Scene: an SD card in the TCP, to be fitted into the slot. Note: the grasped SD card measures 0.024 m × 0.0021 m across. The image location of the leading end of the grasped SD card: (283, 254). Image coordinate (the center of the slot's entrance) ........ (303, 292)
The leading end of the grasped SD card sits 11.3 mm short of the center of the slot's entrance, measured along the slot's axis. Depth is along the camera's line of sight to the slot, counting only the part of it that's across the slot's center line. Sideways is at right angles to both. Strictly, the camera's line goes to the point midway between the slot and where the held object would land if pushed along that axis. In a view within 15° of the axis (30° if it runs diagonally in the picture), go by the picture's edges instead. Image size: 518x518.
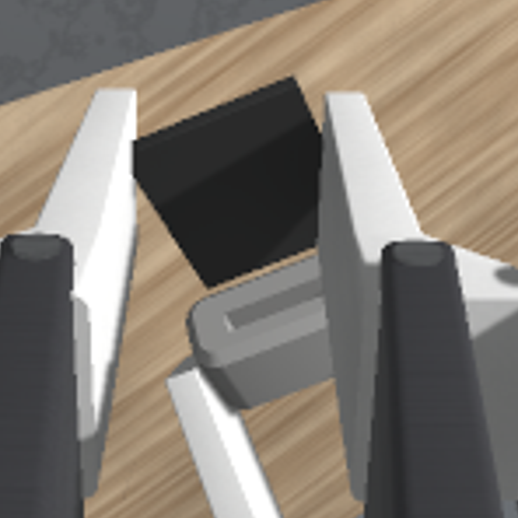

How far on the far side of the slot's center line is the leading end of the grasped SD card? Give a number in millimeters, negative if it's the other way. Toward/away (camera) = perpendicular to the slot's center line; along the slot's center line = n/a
-1
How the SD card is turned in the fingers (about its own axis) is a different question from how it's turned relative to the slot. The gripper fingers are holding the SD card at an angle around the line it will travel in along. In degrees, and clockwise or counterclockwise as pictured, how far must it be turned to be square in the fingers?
13 degrees, clockwise
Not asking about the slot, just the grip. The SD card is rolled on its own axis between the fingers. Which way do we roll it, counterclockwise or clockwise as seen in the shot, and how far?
Clockwise, 13°
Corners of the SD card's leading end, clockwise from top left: (204, 279), (359, 218), (363, 229), (207, 290)
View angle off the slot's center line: 36°
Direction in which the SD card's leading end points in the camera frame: [0.31, 0.62, 0.72]
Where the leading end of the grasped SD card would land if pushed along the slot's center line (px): (305, 295)
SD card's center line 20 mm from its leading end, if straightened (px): (239, 171)
